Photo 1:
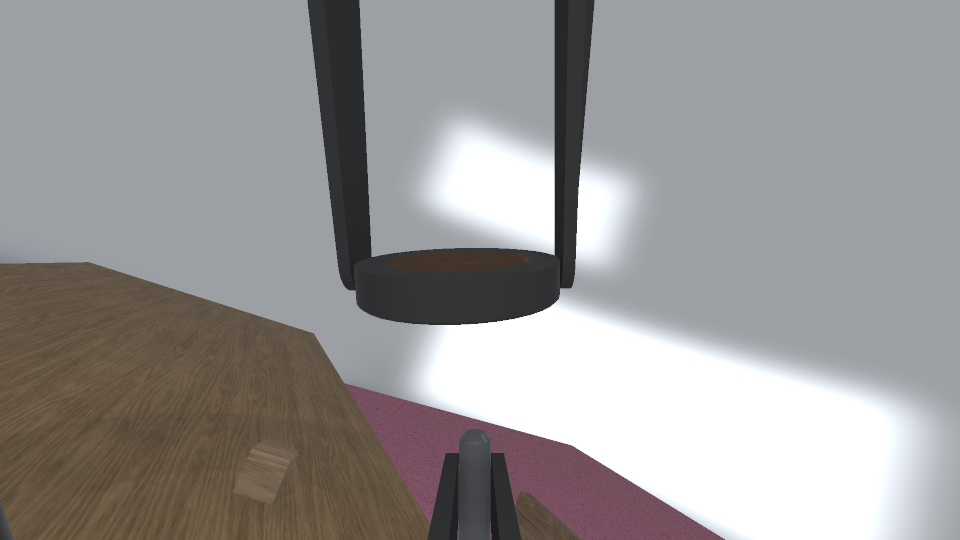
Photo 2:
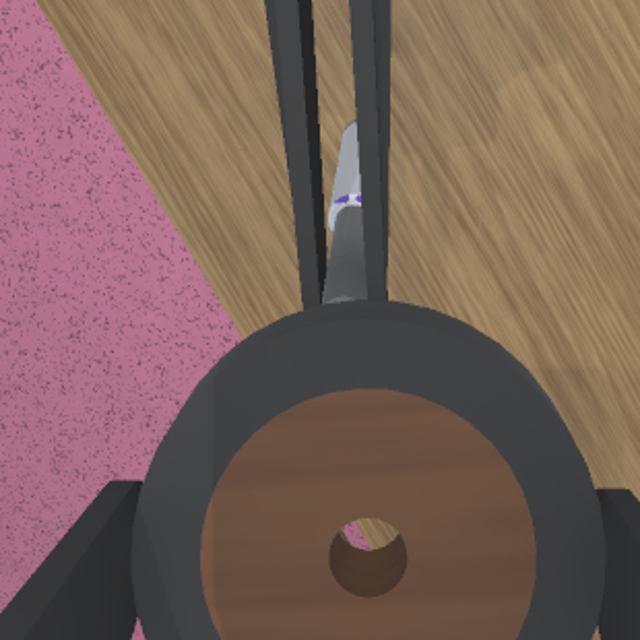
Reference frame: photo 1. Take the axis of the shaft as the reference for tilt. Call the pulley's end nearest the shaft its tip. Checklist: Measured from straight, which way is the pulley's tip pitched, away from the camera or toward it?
The tip is pitched 13.7° away from the camera.

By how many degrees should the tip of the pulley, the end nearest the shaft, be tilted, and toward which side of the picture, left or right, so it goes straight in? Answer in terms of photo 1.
1.9° to the left

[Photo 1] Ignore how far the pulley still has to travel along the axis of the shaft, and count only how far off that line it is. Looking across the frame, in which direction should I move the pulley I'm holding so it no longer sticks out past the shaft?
To the right.

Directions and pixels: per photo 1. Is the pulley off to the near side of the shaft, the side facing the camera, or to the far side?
far

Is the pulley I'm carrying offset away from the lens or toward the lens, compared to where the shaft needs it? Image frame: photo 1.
It's offset away from the lens.
